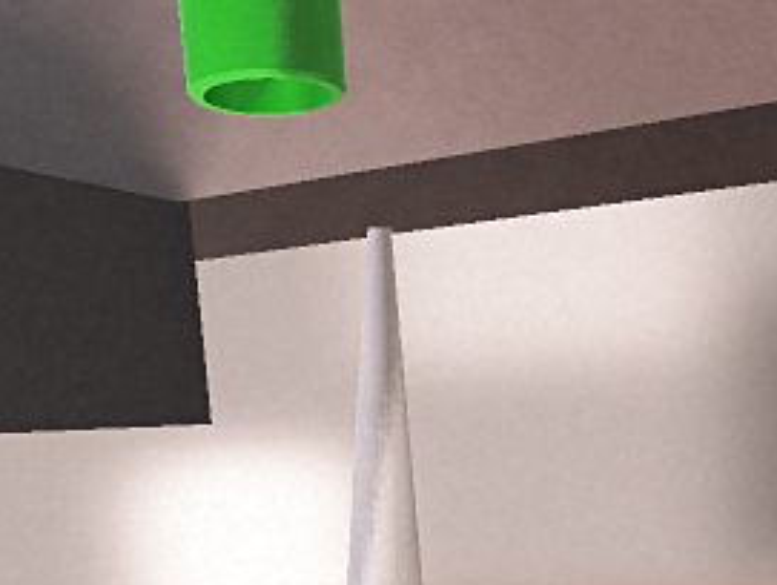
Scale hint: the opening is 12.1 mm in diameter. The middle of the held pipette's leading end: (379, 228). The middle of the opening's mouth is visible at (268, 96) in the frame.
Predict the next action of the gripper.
Tilt the held pipette's back end 3.0° right and 3.6° closer to the camera, pivoting on its leading end. Shift the held pipette 9.1 mm left and 11.9 mm farther from the camera. Then slide it straight in.

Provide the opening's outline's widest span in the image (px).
129 px

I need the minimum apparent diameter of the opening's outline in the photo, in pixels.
36 px

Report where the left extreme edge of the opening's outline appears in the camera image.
(203, 98)

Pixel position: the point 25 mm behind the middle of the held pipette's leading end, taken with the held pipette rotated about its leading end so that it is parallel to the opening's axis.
(398, 515)

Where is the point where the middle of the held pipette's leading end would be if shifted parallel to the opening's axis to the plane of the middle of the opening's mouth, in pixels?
(368, 55)
